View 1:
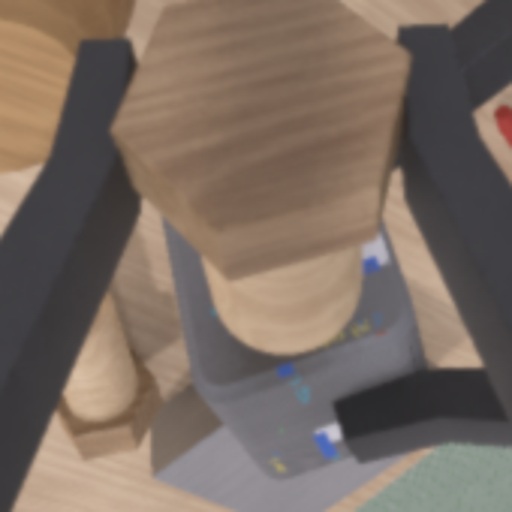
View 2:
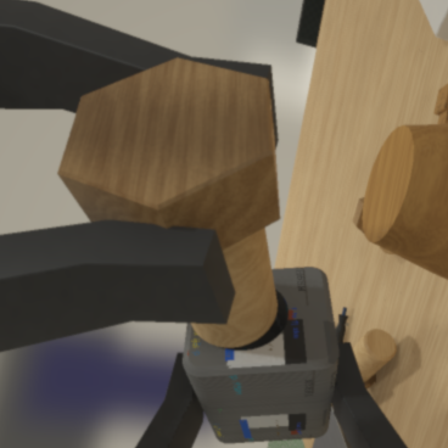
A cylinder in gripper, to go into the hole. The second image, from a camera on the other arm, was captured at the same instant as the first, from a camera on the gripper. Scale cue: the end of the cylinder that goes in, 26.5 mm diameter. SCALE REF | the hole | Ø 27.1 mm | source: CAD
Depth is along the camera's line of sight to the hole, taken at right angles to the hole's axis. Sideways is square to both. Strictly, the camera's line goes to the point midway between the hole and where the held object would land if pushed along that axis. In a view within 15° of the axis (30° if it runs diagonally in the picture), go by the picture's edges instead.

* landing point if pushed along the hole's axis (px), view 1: (288, 285)
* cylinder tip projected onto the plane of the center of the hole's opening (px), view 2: (235, 314)
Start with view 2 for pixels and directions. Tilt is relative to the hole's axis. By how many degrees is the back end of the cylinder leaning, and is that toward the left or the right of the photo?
3.6°, toward the left.
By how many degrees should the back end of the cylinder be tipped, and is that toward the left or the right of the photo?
3.6°, toward the right.
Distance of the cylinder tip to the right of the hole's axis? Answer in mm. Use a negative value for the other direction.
-3
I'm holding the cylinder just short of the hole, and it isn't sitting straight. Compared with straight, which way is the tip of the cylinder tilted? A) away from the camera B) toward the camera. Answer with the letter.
A
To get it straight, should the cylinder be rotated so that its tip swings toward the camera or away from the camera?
Toward the camera
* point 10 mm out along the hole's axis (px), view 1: (273, 247)
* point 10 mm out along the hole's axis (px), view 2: (241, 292)
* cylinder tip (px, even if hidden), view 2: (234, 310)
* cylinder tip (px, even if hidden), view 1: (287, 281)
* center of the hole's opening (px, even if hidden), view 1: (284, 270)
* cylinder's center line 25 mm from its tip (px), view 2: (217, 260)
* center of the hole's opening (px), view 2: (244, 313)
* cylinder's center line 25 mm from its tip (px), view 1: (279, 219)
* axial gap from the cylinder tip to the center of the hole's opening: 2 mm
